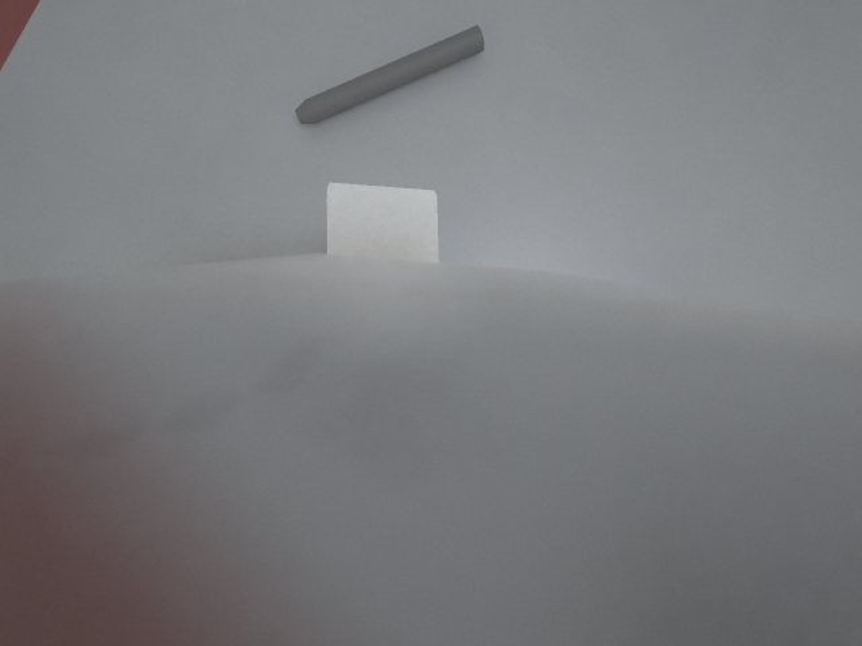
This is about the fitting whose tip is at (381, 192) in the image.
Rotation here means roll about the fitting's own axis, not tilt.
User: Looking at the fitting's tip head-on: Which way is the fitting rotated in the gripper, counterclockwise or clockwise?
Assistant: counterclockwise
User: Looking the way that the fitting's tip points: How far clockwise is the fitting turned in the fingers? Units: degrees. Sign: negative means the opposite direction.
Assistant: 11
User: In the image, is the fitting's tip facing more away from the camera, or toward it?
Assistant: away
